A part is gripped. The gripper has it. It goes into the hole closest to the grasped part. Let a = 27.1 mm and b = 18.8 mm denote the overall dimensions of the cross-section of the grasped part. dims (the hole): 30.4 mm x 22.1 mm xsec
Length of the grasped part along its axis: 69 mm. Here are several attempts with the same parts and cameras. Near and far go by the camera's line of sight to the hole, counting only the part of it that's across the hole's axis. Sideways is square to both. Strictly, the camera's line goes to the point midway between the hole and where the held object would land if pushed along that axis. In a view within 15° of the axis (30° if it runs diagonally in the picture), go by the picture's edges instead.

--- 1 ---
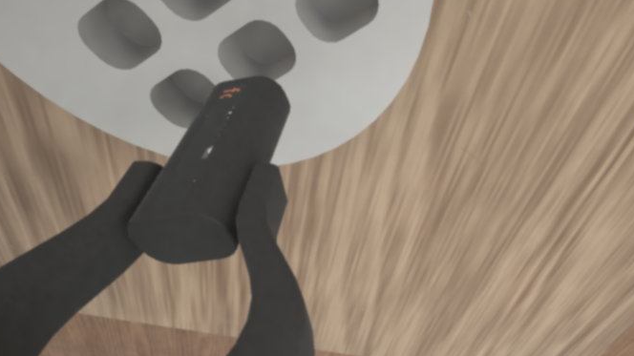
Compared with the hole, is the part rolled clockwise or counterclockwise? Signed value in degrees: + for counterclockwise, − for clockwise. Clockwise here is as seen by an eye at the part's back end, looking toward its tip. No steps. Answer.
-18.8
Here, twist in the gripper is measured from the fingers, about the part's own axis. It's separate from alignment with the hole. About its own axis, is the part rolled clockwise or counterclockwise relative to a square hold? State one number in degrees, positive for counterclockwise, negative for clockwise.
12.6
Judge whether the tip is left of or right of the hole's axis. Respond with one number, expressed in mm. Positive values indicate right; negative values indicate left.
6.3
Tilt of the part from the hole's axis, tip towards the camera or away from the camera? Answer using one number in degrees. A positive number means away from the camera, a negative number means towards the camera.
-2.2
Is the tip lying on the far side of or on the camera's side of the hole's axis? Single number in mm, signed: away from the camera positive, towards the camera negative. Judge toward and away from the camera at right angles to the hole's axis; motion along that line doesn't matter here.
3.5
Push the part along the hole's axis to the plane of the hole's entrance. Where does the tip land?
(268, 72)

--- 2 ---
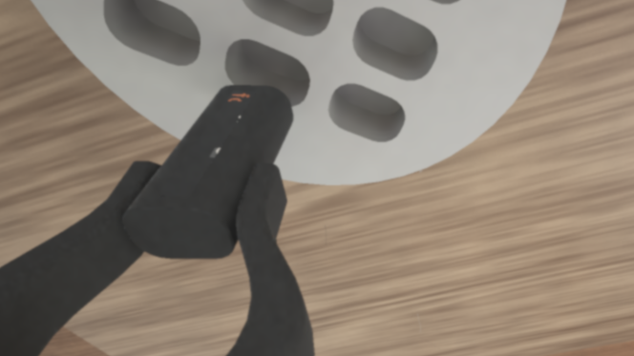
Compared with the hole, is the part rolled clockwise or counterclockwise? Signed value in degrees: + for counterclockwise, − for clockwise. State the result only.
25.0
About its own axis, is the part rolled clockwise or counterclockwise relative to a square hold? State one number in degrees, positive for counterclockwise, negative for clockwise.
1.6
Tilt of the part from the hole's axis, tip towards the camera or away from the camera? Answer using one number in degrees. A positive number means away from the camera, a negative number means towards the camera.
0.9
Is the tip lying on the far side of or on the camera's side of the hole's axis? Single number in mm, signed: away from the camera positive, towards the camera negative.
8.8
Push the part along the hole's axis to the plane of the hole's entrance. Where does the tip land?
(263, 94)

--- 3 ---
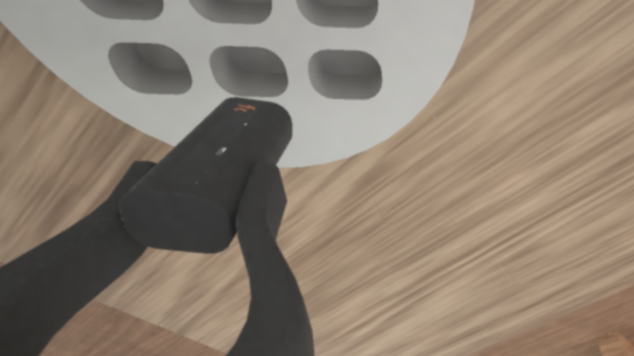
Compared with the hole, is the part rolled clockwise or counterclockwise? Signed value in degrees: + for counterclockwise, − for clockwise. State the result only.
-6.3
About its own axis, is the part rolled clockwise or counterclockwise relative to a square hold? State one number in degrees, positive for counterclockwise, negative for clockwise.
-6.4
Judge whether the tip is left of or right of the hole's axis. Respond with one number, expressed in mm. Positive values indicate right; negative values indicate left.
10.1
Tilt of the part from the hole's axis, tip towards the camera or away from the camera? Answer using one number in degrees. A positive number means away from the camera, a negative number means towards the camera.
8.7
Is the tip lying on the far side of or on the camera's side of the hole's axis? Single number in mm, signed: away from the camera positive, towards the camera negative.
0.3
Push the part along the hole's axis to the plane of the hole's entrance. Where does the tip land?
(273, 86)
